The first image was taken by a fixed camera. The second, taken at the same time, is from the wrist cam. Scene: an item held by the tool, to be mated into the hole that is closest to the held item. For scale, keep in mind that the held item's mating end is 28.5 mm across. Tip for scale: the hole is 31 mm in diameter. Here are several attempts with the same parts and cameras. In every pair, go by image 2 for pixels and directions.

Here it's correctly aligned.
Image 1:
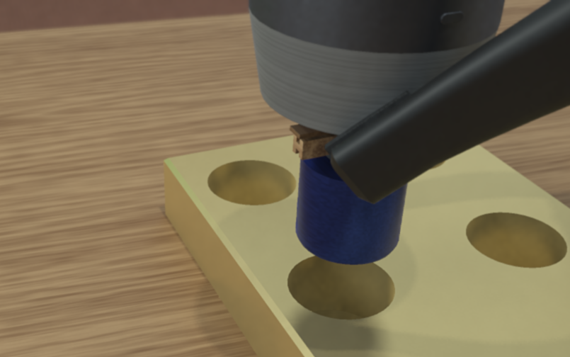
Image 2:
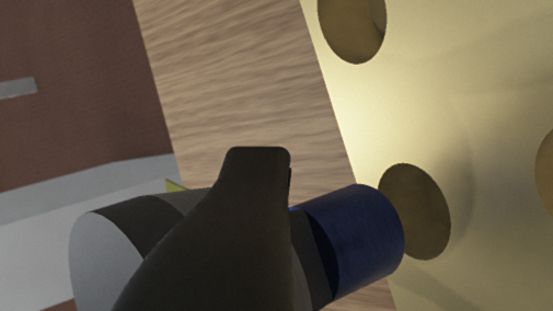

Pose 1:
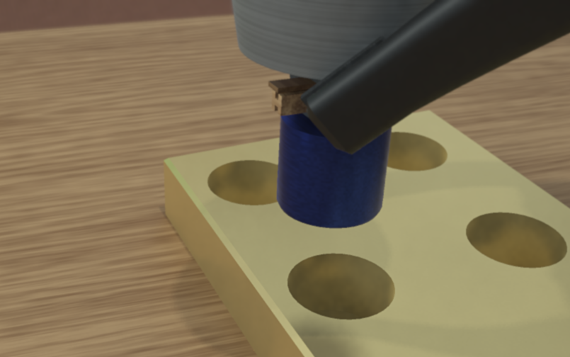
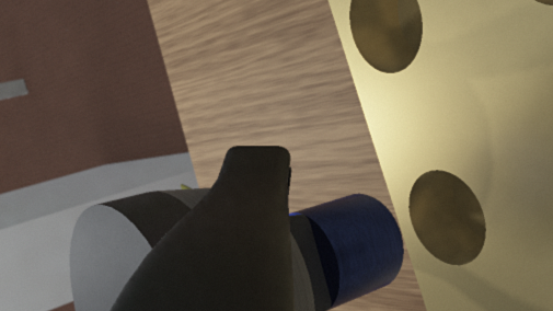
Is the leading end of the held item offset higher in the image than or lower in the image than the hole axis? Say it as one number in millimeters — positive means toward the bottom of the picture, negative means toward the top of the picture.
-3.5
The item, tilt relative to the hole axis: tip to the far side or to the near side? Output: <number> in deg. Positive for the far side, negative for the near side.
+2
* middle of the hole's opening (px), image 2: [445, 218]
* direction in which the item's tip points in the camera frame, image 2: [0.74, -0.23, 0.63]

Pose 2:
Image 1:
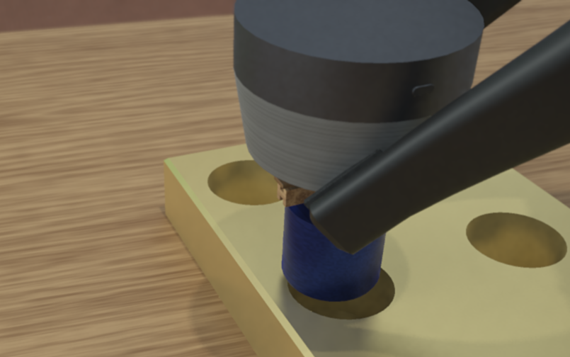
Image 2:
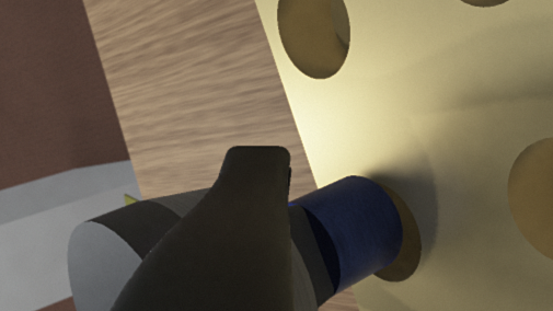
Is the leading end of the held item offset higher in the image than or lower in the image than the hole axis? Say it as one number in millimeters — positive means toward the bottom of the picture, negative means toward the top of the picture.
-4.8
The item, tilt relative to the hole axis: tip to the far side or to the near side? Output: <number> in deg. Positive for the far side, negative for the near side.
-2
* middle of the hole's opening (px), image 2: [380, 232]
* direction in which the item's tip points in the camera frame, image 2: [0.72, -0.33, 0.61]

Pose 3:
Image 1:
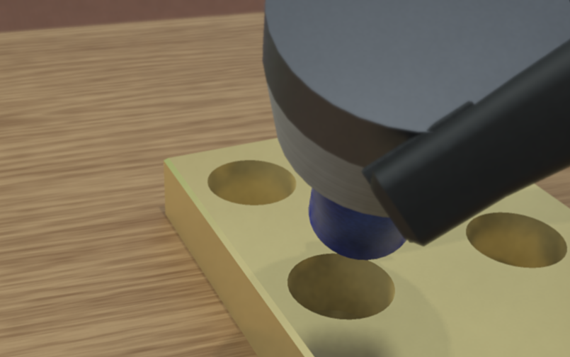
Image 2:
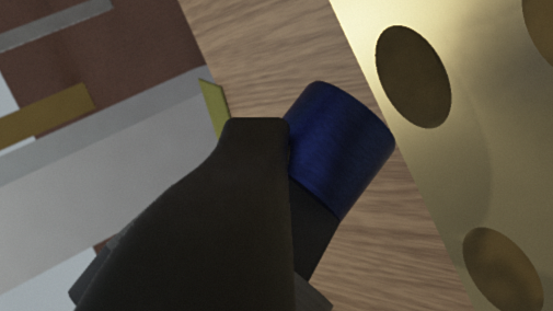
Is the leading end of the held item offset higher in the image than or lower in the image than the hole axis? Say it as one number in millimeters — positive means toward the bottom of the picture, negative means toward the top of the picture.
+1.3
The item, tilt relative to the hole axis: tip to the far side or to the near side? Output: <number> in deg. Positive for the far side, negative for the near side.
-14
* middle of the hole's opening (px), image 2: [411, 78]
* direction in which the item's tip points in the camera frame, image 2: [0.60, -0.79, 0.16]

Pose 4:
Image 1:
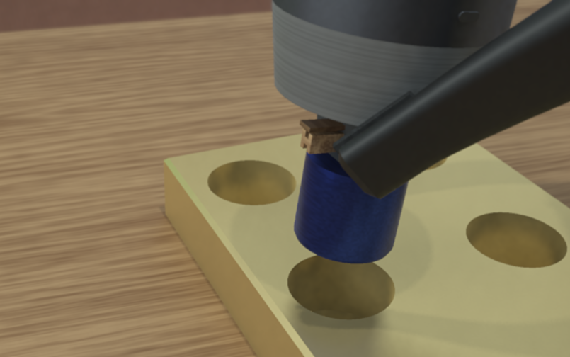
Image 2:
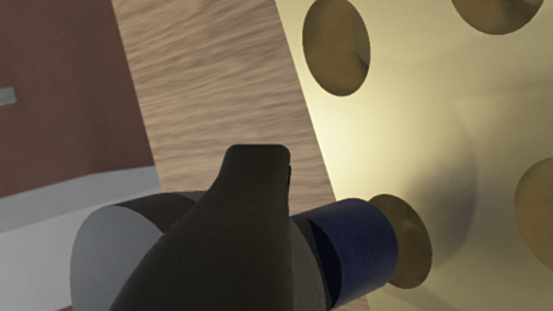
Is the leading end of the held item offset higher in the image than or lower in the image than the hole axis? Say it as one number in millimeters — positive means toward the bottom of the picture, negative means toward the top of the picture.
-3.5
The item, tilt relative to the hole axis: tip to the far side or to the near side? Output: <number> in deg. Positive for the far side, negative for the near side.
+7
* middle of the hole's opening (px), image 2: [394, 241]
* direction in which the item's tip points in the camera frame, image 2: [0.67, -0.21, 0.71]
